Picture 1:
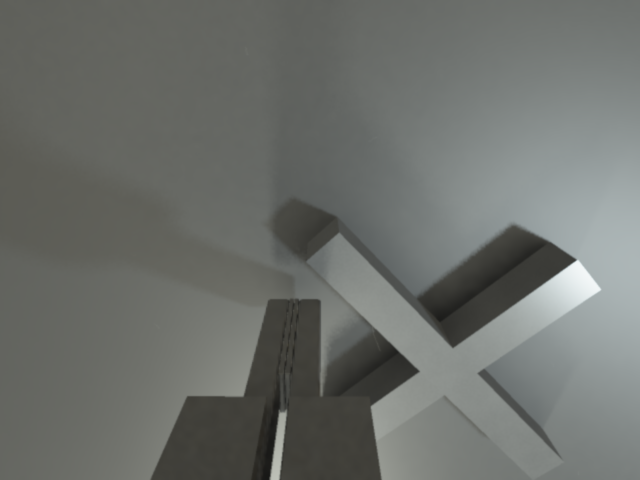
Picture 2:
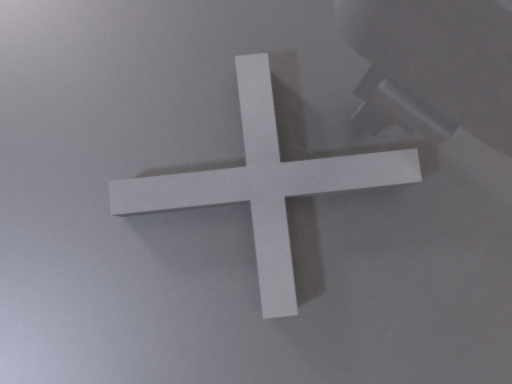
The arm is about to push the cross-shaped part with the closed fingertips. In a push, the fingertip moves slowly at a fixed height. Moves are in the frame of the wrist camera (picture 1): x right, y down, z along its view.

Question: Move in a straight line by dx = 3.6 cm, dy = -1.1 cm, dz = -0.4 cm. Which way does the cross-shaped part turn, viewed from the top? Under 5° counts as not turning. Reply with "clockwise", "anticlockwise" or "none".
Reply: clockwise
